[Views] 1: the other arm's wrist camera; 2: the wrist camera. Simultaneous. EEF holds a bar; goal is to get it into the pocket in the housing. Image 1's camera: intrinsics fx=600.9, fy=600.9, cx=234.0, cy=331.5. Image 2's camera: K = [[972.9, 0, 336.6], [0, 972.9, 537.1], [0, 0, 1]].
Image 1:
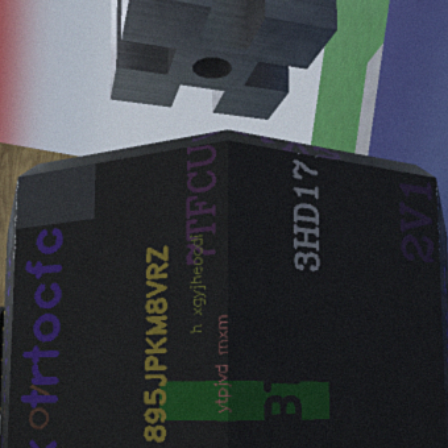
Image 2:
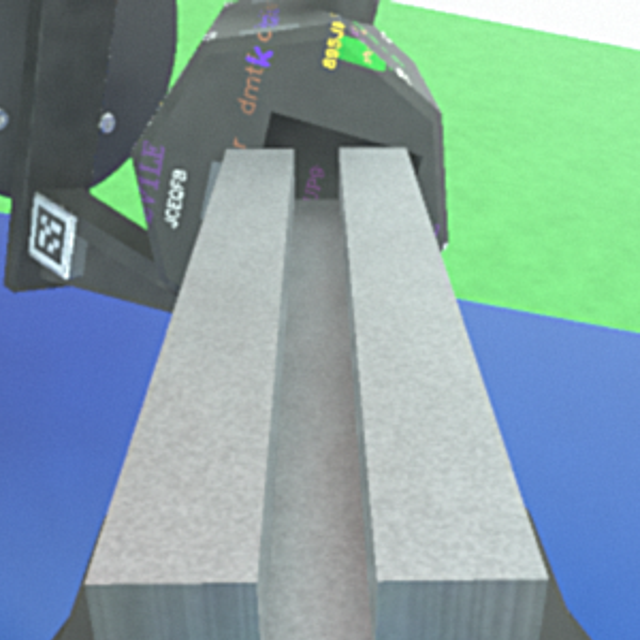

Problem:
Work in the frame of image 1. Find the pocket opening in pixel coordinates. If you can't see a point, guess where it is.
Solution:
(226, 232)
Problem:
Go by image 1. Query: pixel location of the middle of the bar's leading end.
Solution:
(212, 68)
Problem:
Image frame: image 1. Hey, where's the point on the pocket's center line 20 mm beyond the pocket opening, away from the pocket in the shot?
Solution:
(226, 115)
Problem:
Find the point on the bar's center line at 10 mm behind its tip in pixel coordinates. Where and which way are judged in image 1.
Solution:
(211, 10)
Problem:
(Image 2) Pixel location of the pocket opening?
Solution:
(326, 211)
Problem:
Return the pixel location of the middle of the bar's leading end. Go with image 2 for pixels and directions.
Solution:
(317, 238)
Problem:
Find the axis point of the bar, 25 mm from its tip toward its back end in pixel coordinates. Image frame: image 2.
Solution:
(317, 287)
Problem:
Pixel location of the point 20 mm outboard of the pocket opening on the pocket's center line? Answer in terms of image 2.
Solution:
(328, 243)
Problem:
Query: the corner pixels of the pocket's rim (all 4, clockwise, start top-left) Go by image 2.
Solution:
(271, 111), (423, 156), (376, 300), (236, 263)
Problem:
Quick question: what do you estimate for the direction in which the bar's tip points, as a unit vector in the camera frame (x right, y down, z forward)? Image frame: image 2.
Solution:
[-0.02, -0.56, 0.83]
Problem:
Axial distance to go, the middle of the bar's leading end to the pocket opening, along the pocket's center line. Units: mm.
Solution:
26.6 mm
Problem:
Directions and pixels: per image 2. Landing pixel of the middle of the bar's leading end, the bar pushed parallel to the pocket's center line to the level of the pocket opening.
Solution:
(316, 195)
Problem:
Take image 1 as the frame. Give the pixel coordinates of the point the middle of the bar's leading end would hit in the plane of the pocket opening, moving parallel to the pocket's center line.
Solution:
(211, 227)
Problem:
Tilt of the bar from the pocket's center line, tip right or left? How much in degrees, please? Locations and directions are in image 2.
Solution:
0 deg
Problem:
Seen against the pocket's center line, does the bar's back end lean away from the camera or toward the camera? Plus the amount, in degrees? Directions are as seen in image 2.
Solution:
0 deg
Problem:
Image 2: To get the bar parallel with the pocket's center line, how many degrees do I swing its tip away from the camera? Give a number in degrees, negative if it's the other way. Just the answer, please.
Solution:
0
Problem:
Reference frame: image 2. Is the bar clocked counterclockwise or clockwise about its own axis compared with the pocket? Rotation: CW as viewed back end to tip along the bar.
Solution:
Counterclockwise
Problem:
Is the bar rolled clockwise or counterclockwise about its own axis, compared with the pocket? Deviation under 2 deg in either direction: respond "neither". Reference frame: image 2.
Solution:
Counterclockwise
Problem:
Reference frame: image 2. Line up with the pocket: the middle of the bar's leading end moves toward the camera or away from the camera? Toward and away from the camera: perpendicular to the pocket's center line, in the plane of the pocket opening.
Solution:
Away
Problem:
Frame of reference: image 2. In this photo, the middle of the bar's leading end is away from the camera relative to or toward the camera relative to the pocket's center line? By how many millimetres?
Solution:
3.1 mm toward
